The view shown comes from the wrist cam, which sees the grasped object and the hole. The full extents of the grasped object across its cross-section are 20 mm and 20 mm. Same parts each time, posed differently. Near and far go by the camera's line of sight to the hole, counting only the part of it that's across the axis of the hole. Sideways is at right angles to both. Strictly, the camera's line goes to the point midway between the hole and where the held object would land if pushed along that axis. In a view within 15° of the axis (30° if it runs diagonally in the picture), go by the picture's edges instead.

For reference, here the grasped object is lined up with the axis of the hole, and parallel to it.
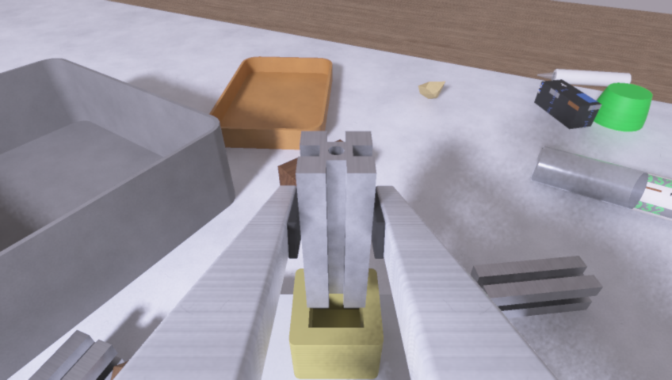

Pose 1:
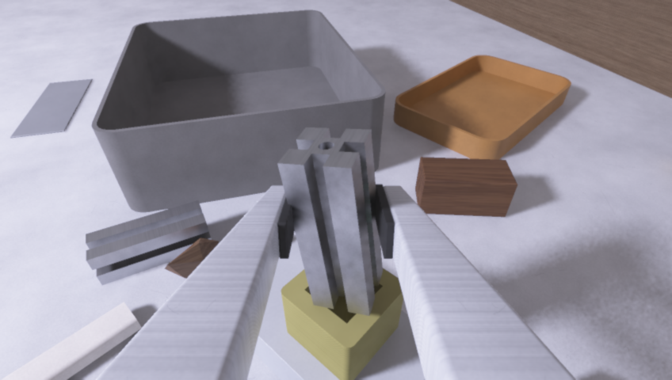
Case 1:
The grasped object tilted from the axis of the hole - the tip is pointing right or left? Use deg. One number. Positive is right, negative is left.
+7
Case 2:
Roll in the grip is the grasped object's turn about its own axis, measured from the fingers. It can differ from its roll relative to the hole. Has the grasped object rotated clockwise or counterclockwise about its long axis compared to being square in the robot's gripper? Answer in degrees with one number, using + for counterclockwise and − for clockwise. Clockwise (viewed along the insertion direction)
-18
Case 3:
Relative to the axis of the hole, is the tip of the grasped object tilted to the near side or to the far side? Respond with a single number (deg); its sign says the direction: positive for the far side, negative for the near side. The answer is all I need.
-4
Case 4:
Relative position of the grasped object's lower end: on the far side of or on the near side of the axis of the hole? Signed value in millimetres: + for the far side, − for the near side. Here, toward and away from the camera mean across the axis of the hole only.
-2

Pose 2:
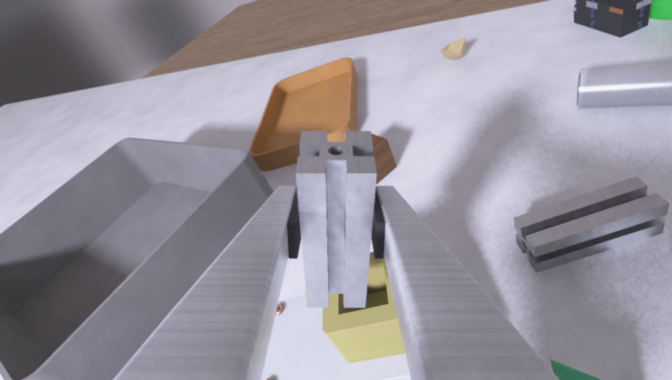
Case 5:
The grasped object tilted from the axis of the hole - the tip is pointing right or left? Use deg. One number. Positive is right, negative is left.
-19
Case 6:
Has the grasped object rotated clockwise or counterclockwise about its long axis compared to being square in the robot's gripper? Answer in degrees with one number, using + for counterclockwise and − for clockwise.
0
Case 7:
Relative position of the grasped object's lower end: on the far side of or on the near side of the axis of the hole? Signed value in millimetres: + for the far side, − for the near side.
-6

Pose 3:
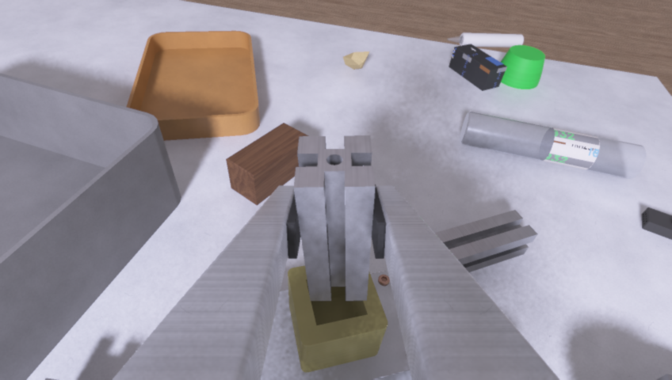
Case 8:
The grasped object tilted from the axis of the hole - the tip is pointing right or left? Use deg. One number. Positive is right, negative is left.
+5
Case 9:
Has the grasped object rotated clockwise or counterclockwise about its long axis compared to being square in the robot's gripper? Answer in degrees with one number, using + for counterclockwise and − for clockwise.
0
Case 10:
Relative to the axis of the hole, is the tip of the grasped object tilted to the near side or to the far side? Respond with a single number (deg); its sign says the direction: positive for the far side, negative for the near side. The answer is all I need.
+2
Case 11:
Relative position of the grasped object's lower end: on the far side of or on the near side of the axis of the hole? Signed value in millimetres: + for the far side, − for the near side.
0

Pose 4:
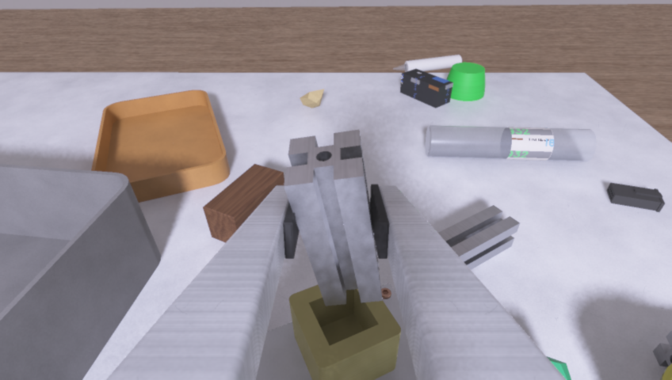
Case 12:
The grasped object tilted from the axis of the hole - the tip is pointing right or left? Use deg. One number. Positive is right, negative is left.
+8
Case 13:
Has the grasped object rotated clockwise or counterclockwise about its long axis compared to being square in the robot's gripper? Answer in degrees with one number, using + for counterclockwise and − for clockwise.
0
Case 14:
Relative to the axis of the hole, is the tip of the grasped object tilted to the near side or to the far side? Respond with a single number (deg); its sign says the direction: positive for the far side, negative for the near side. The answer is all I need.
+6
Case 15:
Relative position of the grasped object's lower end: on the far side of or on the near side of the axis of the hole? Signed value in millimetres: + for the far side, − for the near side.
+3
